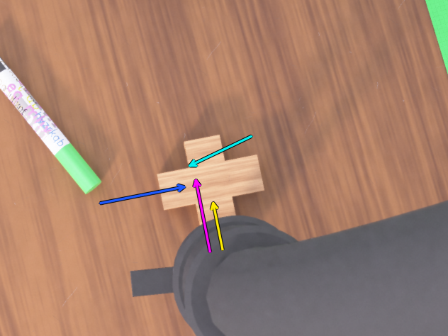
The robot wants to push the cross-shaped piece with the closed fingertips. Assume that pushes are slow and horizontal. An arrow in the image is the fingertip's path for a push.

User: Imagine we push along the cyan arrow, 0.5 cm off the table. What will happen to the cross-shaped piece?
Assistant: It slides, and turns counterclockwise by about 40° (seen from above).
